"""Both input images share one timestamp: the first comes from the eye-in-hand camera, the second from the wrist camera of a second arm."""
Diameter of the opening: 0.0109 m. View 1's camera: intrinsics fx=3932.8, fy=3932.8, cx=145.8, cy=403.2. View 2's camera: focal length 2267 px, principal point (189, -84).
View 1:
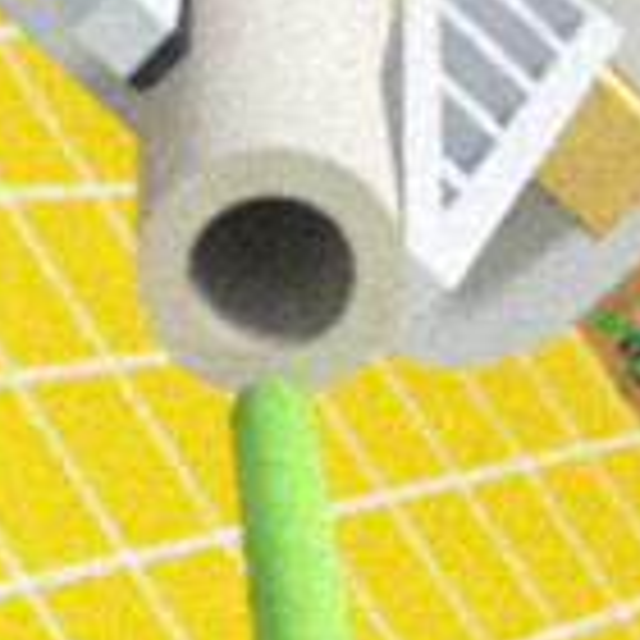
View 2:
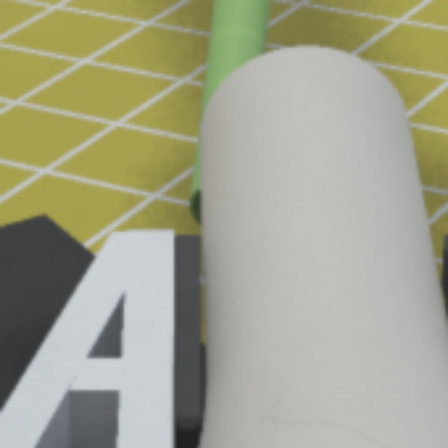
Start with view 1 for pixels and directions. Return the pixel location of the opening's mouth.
(271, 274)
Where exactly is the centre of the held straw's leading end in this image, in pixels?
(269, 419)
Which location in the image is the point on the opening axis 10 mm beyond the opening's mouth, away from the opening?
(276, 338)
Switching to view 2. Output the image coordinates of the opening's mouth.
(304, 138)
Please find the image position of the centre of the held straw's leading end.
(220, 207)
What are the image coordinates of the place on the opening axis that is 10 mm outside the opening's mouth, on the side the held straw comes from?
(297, 77)
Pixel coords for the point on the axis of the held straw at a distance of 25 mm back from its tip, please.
(238, 38)
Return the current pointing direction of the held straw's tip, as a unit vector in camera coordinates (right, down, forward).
[-0.08, 0.52, -0.85]
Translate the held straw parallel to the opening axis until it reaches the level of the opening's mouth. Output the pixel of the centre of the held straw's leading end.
(220, 211)
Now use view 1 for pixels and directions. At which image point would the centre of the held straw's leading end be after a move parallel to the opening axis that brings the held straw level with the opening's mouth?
(269, 415)
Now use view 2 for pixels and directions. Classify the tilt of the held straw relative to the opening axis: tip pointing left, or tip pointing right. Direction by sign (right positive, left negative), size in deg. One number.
-6
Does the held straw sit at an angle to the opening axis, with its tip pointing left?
yes
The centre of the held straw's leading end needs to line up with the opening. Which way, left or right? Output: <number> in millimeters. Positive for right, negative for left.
7.4
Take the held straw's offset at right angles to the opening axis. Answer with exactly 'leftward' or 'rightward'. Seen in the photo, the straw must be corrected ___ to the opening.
rightward
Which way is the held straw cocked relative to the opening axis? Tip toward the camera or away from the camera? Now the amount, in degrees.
away, 5°
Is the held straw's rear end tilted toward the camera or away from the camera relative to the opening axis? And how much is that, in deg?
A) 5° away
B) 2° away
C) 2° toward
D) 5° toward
D
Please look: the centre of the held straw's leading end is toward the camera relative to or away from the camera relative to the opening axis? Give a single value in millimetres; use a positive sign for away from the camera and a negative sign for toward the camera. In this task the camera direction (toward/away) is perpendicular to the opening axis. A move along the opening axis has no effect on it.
6.5
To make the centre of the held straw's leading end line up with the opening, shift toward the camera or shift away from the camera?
toward
